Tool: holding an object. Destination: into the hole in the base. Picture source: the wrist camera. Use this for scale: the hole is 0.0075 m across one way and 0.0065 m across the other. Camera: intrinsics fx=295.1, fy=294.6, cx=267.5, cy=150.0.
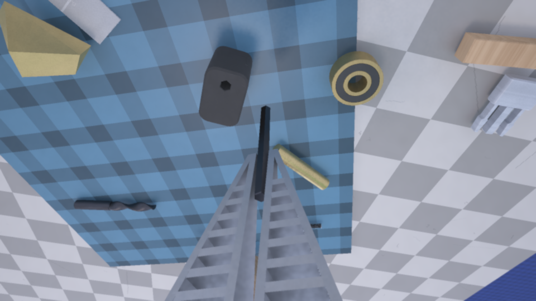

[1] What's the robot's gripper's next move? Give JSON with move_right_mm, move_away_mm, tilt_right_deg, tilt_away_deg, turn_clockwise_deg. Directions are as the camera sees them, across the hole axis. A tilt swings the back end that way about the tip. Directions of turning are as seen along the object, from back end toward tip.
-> {"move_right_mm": -28.0, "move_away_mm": -5.1, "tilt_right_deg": 0, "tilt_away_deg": 2, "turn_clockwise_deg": 15}
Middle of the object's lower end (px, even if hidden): (265, 109)
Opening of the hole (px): (225, 85)
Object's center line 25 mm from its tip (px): (264, 131)
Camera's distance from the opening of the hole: 19.6 cm
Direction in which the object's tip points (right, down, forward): [0.02, -0.61, 0.79]
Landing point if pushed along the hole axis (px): (266, 101)
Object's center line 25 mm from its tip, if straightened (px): (264, 133)
